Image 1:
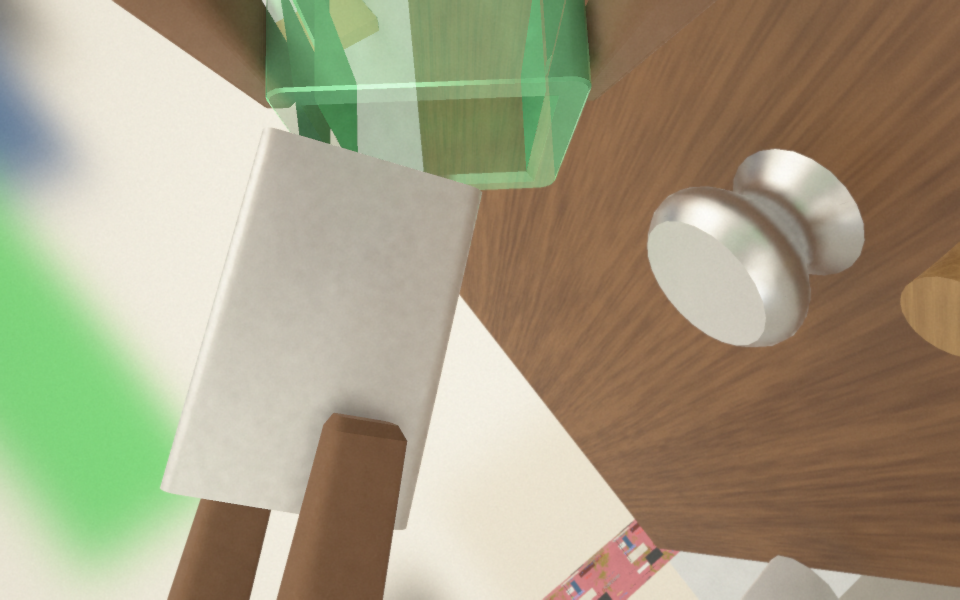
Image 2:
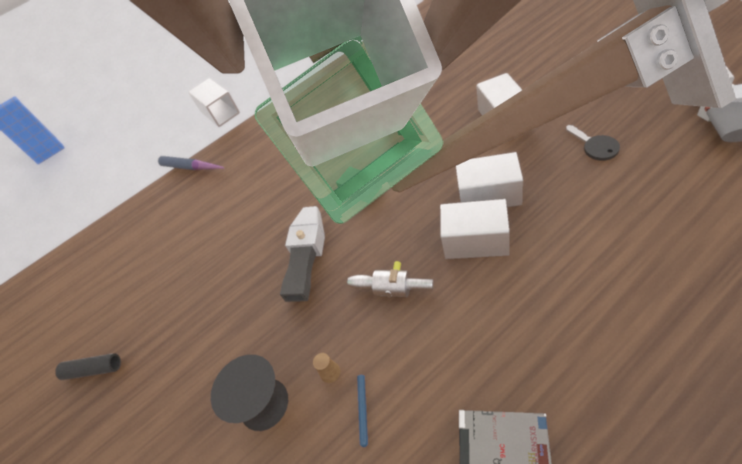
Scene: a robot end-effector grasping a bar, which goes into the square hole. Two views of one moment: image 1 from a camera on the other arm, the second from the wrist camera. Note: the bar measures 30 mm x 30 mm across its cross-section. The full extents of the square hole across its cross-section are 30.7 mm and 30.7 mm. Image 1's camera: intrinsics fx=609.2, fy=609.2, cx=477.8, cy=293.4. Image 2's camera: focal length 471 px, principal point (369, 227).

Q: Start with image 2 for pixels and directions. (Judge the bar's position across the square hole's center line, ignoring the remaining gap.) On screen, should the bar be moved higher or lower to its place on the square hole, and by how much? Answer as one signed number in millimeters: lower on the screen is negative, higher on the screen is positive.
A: -8.9 mm

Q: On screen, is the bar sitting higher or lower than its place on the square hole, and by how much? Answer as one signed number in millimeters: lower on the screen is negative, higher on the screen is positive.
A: +8.9 mm

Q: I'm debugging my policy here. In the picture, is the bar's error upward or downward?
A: Upward

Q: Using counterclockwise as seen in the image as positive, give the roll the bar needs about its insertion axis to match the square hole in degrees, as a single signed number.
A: 14

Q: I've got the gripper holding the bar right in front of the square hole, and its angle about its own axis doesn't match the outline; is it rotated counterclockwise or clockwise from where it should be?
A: It's rotated 14° clockwise from where it should be.

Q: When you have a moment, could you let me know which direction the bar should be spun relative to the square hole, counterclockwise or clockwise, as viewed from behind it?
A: Counterclockwise

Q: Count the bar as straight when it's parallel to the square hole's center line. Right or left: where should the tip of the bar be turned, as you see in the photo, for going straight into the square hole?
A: left

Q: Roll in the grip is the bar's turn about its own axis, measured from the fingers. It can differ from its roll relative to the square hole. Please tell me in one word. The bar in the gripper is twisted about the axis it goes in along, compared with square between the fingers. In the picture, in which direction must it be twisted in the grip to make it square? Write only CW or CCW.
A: CW

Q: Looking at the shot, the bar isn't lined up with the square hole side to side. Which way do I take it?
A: Right

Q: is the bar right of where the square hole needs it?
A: no

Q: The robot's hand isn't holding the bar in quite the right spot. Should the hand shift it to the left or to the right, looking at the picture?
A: It should shift it to the right.

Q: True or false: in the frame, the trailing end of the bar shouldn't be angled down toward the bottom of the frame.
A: False

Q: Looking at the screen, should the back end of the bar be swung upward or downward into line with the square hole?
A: downward

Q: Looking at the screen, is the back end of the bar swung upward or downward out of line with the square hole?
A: upward
